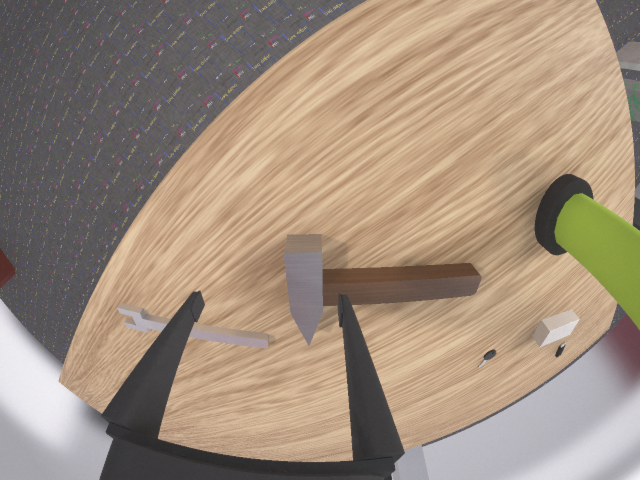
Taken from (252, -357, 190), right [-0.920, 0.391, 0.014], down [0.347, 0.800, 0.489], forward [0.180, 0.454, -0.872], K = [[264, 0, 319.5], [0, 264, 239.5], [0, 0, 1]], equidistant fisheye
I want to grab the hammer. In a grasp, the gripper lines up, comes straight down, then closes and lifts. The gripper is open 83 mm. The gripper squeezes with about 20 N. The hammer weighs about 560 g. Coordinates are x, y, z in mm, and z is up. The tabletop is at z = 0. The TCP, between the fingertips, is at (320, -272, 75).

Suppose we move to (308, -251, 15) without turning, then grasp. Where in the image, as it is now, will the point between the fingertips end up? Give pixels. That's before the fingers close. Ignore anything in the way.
(304, 264)

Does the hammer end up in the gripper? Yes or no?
Yes

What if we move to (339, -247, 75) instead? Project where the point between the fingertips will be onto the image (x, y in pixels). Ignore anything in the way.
(262, 333)

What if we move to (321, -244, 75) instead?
(287, 330)
